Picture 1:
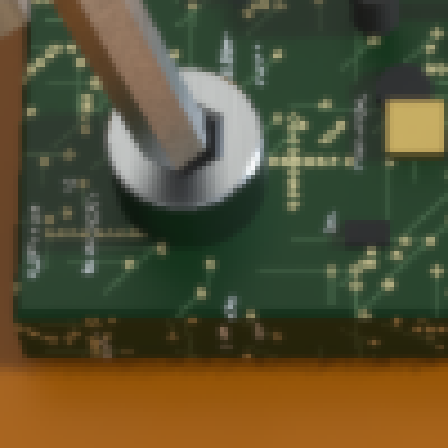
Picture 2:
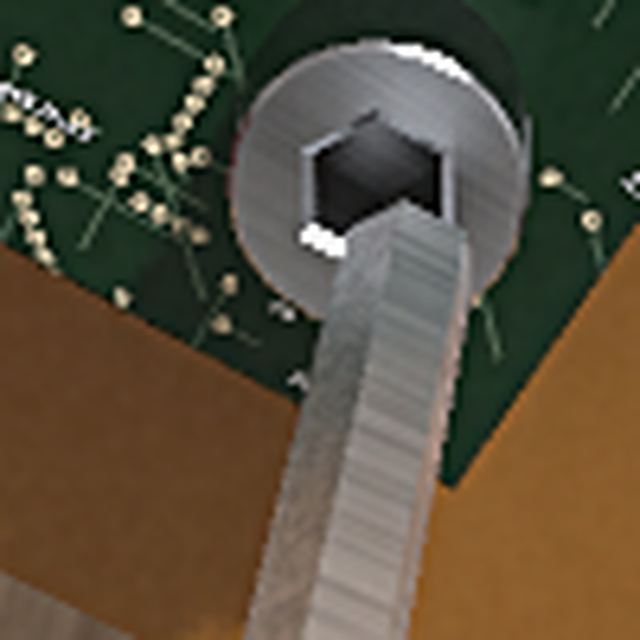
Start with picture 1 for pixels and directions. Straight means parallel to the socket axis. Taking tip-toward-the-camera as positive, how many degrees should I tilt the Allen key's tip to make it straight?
-2.4 degrees
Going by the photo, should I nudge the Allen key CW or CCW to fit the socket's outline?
Nudge it 4.4° CW.
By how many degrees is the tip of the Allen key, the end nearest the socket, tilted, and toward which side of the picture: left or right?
10.2° to the right
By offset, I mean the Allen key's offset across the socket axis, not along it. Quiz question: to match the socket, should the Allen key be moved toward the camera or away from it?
Away from it
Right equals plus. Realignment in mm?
1 mm
